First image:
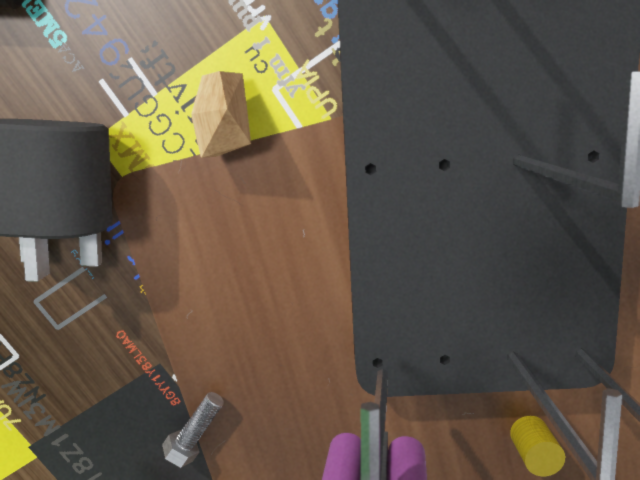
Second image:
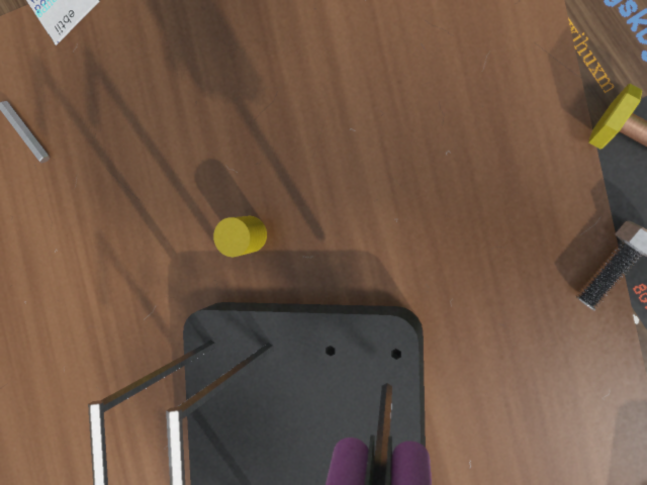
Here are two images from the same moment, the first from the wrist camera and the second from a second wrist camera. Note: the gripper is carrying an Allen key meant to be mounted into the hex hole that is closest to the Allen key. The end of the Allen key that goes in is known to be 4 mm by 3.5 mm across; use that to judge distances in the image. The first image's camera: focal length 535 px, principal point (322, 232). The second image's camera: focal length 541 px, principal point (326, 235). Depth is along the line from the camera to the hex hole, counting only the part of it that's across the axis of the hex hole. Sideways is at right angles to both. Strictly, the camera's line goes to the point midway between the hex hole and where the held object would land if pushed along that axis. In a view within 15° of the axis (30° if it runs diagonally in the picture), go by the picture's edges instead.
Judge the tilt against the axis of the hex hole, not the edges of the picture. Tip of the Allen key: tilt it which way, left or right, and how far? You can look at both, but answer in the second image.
8.8° to the right

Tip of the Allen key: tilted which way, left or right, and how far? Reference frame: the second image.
8.8° to the left

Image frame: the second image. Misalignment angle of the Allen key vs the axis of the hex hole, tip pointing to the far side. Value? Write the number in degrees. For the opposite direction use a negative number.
-1.3

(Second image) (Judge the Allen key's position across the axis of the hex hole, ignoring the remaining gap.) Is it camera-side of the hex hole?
No.

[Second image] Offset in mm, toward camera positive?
-5.5 mm
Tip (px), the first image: (383, 373)
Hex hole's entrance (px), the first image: (377, 362)
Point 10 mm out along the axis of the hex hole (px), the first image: (380, 376)
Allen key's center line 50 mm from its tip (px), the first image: (375, 460)
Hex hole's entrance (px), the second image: (396, 354)
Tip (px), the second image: (387, 388)
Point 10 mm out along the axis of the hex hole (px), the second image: (391, 362)
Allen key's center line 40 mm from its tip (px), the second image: (381, 456)
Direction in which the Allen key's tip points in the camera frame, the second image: [0.14, -0.16, 0.98]
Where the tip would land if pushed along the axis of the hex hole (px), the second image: (395, 370)
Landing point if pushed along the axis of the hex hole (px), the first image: (377, 348)
